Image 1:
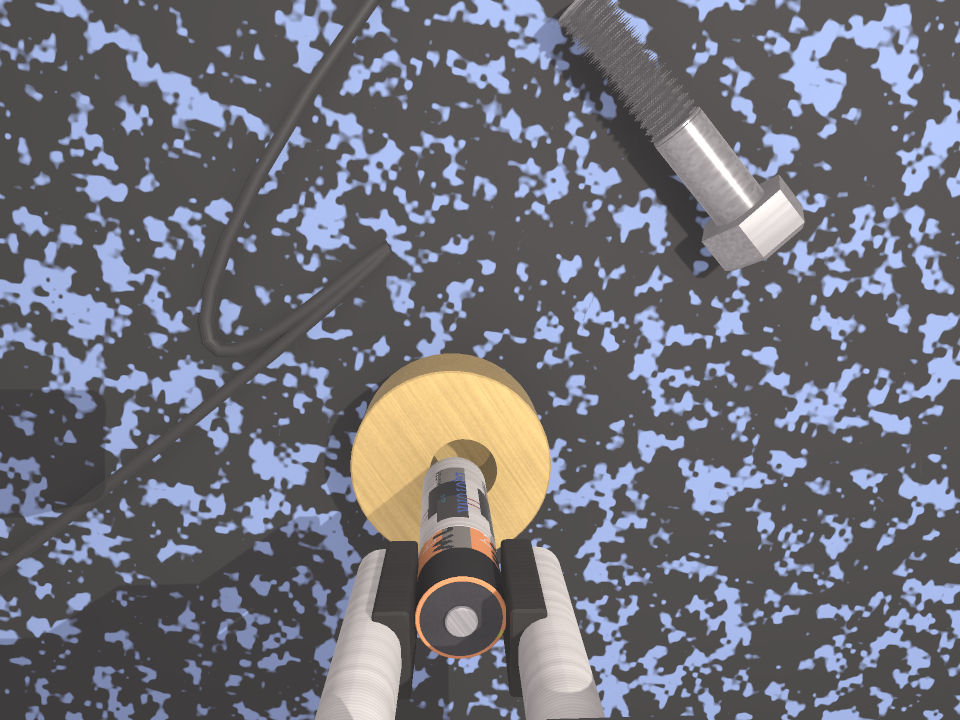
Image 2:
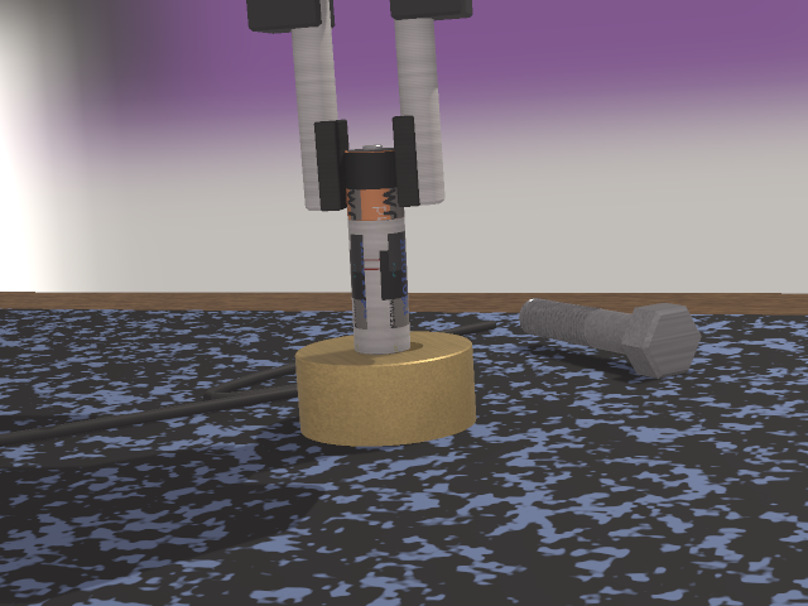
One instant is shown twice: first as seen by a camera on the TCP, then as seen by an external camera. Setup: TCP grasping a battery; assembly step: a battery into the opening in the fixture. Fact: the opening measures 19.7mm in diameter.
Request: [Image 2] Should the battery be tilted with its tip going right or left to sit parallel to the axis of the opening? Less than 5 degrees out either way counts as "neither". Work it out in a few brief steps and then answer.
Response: Tip at (382, 349)
50 mm back along its center line: (375, 196)
If it were straight, that would be at (372, 196)
The difference has a component of 2.5 px right
At about 3.12 px/mm, that's 2.5 / 3.12 = 0.8 mm
Its tail end leans asin(0.8 / 50) = 1° that way, so its tip points left
=> neither
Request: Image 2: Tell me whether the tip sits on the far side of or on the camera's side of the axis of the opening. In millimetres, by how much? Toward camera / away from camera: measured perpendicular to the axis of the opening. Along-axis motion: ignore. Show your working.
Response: Image 2: tip at (382, 349), opening at (393, 347)
Image 1: tip at (454, 485), opening at (463, 471)
Let g be the gap along the axis, d the offset away from image 2's camera, and s the offset to the right in image 2
s ≈ -3.6 mm
In image 2 it looks -0.3 mm out along the axis: 0.98 g + 0.18 d = -0.3
In image 1 it looks 4.1 mm out along the axis: 0.37 g - 0.91 d - 0.17 s = 4.1
Solving: g = 0.4 mm, d = -3.7 mm
=> 3.7 mm to the camera's side
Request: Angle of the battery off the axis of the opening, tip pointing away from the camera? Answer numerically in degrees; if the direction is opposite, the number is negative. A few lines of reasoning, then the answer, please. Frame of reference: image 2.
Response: If it were straight, the battery would be seen about 79° from end-on
It's seen about 78° from end-on
Its tail end leans 79 - 78 = 1° towards the camera, so its tip points away from the camera
=> 1
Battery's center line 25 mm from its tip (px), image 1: (456, 525)
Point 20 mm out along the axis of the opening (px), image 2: (389, 287)
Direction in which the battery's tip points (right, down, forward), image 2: [0.05, 0.98, 0.17]
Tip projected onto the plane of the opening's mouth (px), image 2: (382, 350)
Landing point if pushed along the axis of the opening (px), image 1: (454, 485)
